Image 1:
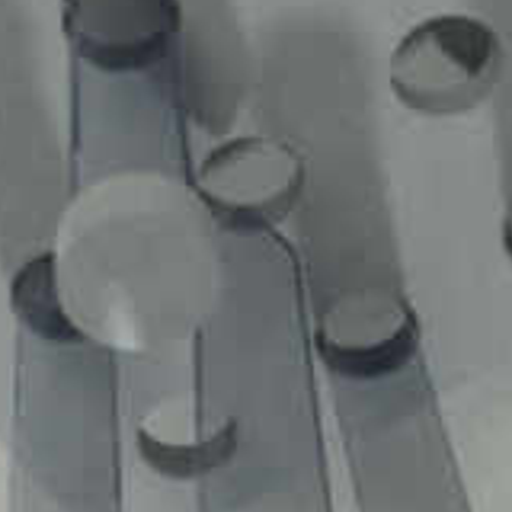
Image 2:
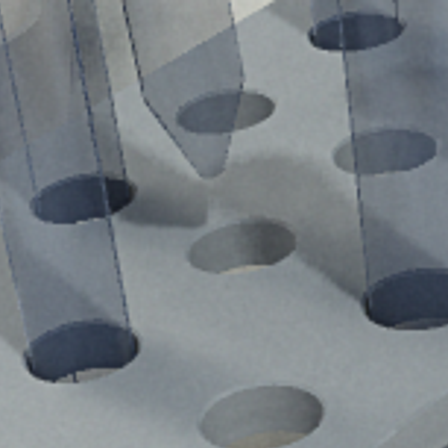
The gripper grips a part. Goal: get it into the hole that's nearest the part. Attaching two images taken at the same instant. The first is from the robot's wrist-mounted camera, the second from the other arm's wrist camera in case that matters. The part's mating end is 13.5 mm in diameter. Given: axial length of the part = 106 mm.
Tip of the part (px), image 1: (241, 217)
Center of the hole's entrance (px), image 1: (250, 186)
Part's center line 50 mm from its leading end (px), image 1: (262, 479)
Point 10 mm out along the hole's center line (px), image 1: (258, 226)
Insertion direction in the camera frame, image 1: [-0.05, -0.44, 0.90]
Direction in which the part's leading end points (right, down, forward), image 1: [0.00, -0.44, 0.90]
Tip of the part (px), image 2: (211, 172)
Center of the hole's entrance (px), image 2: (241, 244)
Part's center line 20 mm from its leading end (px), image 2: (181, 29)
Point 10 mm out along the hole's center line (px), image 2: (231, 177)
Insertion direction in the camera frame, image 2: [0.16, 0.77, 0.62]
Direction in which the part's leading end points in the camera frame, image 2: [0.21, 0.75, 0.63]
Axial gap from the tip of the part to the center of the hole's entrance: 11 mm
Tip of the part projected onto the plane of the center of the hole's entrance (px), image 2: (222, 243)
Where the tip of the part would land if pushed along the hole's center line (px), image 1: (233, 175)
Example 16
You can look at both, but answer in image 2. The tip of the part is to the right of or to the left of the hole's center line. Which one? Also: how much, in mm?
Left, 3 mm
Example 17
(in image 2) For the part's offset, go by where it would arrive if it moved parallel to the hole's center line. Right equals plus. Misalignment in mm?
-3 mm
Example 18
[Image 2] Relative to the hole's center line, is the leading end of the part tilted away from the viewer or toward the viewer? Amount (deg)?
Away, 1°
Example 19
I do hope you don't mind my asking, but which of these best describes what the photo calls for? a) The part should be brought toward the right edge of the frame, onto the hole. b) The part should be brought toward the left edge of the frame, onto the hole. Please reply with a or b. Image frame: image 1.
a
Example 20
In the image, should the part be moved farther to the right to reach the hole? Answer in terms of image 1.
Yes
